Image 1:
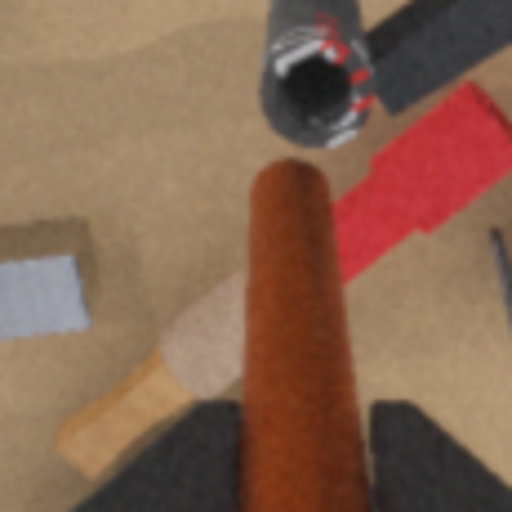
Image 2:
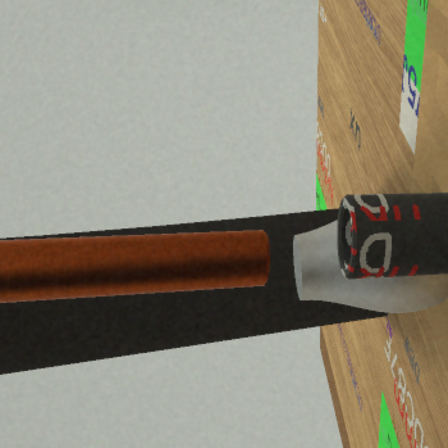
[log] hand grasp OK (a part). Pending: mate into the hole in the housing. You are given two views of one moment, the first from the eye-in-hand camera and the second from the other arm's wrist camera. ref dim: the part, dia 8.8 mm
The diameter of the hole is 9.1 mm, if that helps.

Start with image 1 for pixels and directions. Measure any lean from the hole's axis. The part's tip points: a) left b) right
a
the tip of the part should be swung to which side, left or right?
right
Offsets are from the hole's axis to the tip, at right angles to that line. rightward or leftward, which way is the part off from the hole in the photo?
leftward
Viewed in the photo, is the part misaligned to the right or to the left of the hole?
Left
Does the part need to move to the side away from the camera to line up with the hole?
No
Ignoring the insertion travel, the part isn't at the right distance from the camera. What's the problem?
It's too far from the camera.
